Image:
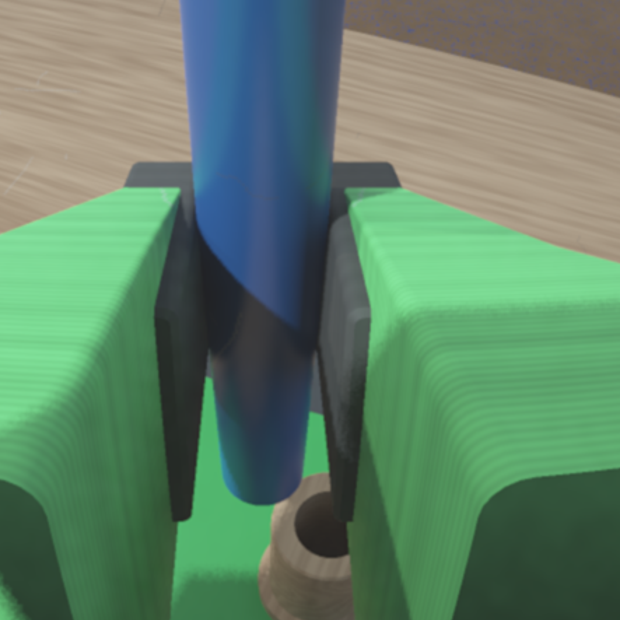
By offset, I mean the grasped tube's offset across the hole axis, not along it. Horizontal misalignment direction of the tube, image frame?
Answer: left
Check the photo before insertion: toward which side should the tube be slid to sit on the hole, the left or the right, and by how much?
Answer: The right, 10 mm
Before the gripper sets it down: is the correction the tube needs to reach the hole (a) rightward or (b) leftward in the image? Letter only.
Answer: a
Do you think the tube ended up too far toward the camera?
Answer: No
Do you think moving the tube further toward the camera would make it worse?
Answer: No
